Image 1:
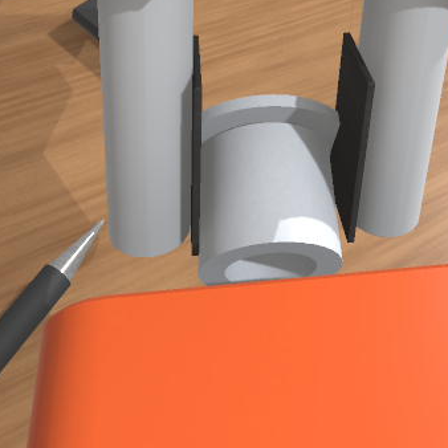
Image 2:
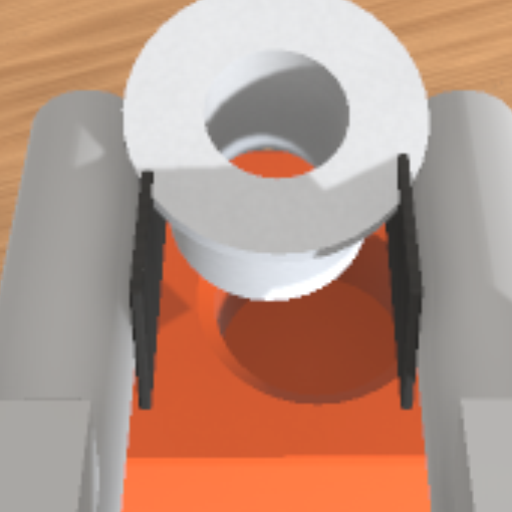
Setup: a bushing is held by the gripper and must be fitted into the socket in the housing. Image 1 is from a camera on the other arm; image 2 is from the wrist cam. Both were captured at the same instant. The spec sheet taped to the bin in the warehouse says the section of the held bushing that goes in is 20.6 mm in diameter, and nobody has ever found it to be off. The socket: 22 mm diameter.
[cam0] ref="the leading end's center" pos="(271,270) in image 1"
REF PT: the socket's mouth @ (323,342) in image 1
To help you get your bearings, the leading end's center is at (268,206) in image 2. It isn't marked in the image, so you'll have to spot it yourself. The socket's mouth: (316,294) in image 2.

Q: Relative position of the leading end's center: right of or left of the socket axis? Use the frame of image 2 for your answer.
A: left
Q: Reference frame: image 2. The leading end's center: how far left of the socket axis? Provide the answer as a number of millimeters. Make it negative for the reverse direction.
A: +5.2
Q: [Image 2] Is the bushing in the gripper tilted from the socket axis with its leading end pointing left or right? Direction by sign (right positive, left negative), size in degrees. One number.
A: -2
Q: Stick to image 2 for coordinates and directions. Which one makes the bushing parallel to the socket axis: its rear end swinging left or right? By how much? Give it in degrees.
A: left, 2 deg
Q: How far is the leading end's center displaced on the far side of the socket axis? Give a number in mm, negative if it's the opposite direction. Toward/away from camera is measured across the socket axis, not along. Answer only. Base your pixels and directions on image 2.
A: +3.8
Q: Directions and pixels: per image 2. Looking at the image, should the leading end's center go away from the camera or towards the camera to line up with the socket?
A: towards
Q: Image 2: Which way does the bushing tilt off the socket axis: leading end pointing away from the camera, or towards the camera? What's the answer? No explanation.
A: away
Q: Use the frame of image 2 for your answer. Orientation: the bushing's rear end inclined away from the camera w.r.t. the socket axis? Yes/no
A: no
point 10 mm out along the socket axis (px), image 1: (311,266)
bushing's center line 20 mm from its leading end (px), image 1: (264,143)
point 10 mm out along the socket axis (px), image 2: (318,248)
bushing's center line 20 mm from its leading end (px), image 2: (276,115)
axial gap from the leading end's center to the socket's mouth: 11.8 mm
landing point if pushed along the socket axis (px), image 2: (269,263)
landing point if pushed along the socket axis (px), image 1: (280,359)
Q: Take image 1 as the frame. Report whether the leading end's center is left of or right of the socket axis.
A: left
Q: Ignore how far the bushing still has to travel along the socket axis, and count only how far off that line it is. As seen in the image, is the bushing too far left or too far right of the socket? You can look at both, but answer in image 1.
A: Too far left
